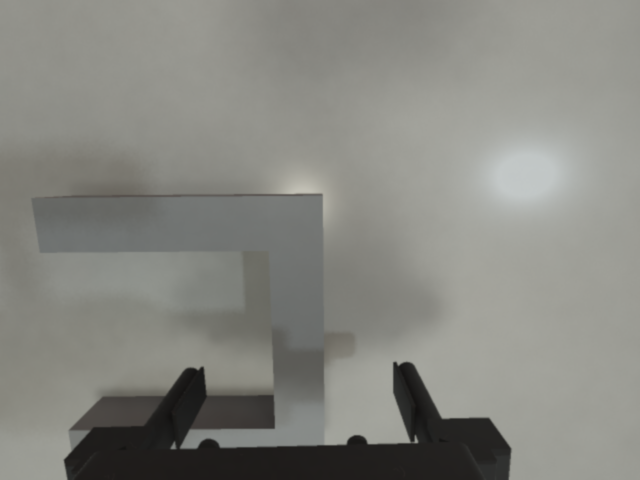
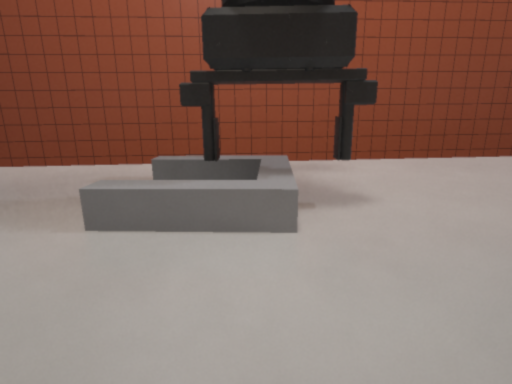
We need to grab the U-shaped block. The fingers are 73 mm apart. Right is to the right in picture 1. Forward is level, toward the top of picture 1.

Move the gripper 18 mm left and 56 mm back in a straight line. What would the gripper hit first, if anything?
Nothing
